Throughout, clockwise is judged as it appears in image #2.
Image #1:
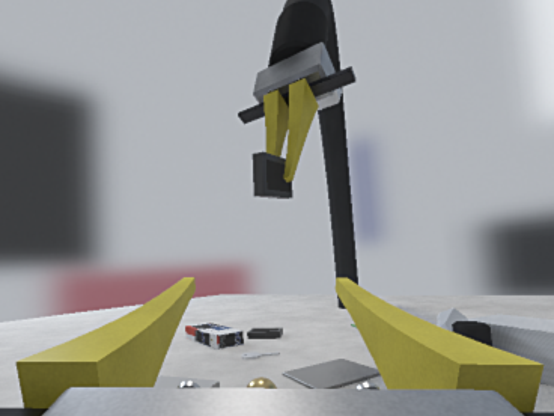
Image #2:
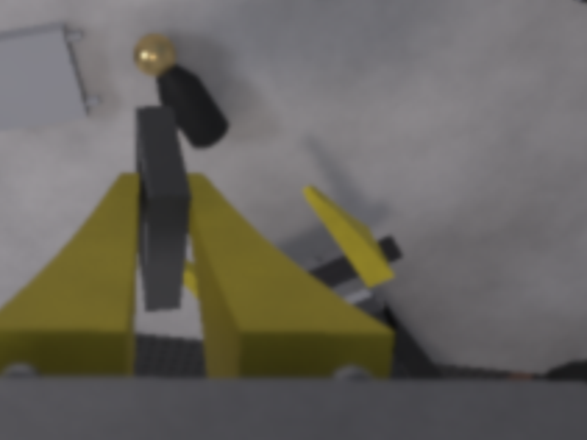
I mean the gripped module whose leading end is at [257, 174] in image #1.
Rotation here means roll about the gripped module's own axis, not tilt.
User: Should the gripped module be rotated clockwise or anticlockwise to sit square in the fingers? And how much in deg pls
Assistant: 6° clockwise
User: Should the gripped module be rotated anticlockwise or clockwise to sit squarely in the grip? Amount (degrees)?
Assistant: 6° clockwise
